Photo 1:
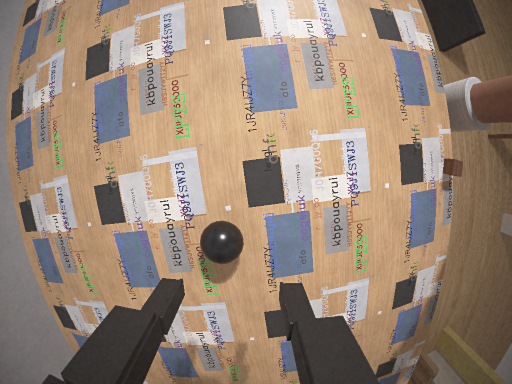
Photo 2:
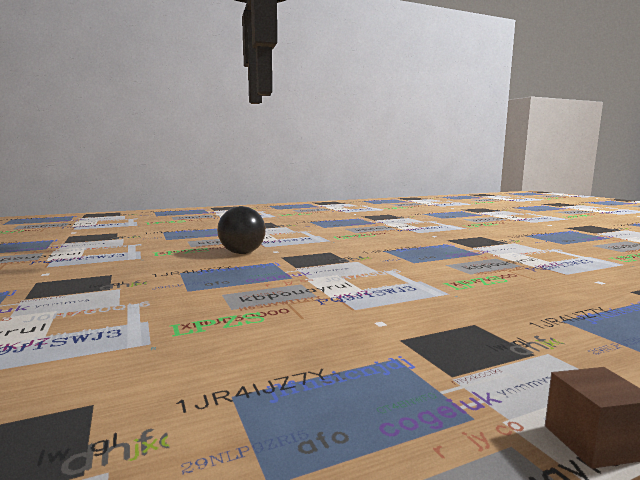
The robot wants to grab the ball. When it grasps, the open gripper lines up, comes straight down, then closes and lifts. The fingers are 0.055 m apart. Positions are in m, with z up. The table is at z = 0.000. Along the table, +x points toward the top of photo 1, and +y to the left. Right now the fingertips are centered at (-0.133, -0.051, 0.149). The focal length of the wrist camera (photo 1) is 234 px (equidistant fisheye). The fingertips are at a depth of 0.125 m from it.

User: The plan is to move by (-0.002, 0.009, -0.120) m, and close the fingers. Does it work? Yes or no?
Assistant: No

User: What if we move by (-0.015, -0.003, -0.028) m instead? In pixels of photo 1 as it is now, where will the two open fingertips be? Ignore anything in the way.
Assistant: (199, 285) and (277, 287)

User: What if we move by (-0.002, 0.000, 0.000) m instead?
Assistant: (184, 289) and (279, 293)

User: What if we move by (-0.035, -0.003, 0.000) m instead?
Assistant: (195, 331) and (281, 333)

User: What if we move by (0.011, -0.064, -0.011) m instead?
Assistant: (292, 262) and (373, 258)
